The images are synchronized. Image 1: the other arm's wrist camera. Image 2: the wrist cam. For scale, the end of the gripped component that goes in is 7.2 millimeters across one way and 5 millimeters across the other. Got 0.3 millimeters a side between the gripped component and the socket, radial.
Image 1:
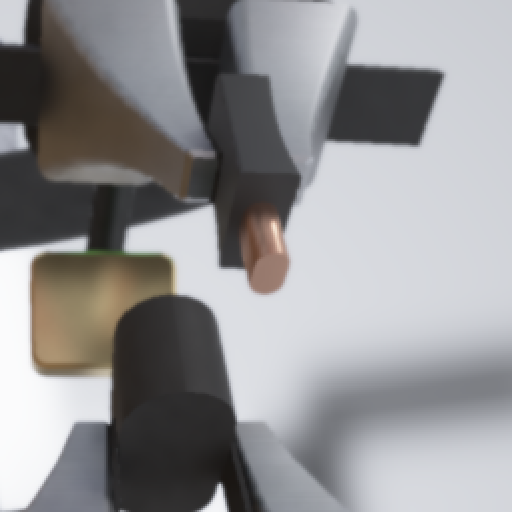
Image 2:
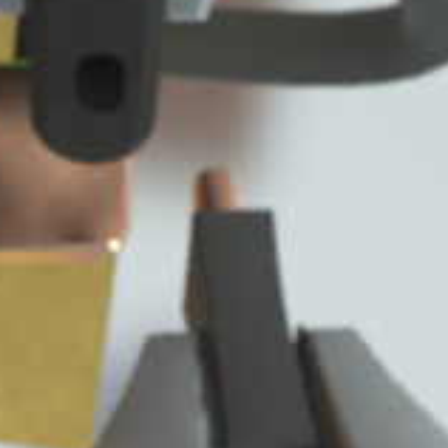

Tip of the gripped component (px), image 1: [269, 275]
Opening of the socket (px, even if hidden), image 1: [163, 355]
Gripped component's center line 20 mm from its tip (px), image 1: [249, 191]
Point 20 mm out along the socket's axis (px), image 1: [152, 266]
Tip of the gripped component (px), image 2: [213, 189]
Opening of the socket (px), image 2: [100, 84]
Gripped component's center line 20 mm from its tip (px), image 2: [234, 323]
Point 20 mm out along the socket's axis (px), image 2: [101, 220]
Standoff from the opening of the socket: 3.0 mm
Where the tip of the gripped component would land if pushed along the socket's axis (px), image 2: [211, 172]
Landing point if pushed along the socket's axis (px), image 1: [273, 289]
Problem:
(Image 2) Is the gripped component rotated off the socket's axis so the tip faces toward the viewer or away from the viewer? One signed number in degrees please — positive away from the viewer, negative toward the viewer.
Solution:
+1
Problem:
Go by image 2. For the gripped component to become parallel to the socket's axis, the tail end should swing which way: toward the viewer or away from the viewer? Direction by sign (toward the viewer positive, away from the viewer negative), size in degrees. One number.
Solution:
-1
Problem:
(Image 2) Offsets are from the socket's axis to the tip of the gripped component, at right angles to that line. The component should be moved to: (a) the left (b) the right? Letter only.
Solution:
a
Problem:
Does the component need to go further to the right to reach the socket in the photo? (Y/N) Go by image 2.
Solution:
N
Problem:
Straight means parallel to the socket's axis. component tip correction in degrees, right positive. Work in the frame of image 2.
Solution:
2
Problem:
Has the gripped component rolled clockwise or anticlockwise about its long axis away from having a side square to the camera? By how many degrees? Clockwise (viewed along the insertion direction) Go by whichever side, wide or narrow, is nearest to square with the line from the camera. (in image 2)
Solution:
12 degrees clockwise
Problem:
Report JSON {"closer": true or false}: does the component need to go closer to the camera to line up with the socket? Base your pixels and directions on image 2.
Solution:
{"closer": true}
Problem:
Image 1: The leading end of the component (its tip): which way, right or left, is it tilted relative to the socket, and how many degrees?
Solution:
Left, 2°
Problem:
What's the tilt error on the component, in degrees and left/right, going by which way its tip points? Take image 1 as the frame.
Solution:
2° left
